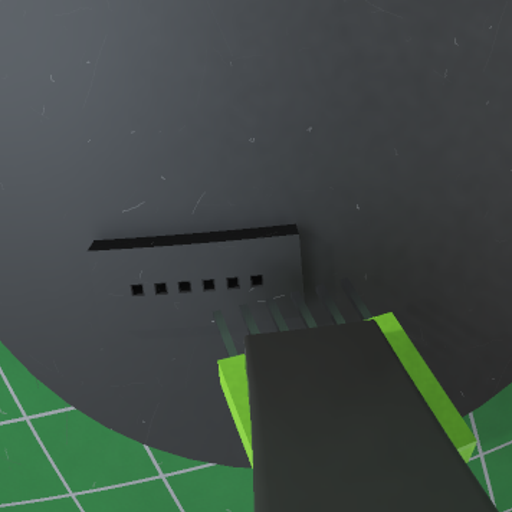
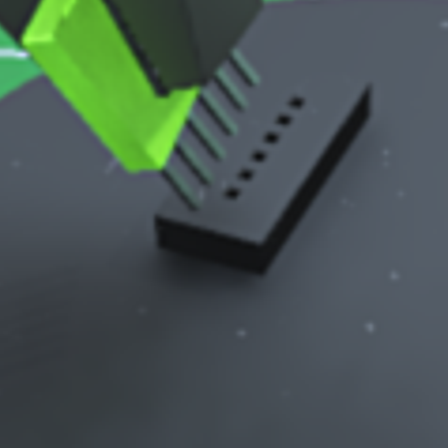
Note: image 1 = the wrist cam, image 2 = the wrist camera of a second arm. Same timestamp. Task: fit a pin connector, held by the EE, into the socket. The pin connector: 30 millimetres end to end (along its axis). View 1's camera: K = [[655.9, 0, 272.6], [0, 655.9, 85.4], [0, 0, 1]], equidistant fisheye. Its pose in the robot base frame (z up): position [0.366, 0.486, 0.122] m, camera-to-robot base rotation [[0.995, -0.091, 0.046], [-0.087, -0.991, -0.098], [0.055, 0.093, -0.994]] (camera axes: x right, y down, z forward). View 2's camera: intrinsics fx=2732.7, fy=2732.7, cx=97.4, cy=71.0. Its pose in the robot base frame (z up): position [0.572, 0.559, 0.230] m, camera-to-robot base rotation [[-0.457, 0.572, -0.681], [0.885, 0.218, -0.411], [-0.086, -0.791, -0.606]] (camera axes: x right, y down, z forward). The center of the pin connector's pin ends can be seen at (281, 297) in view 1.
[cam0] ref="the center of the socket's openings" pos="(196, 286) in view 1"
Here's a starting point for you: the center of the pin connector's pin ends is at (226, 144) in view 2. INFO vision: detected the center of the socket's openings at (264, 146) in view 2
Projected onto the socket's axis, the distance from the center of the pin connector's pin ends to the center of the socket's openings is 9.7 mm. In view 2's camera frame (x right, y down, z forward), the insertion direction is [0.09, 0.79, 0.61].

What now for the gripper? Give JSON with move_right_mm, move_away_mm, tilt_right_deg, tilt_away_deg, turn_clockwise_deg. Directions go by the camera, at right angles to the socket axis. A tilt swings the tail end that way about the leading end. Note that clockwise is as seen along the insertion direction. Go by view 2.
{"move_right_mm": 4.2, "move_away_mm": 11.1, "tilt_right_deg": 27, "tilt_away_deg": 3, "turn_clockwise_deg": 0}
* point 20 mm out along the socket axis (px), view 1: (187, 351)
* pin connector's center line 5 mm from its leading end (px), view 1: (295, 324)
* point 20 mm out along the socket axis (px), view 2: (255, 5)
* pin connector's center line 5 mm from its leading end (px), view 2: (202, 114)
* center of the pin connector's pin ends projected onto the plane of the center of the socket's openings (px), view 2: (231, 212)
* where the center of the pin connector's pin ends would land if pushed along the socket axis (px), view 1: (277, 270)
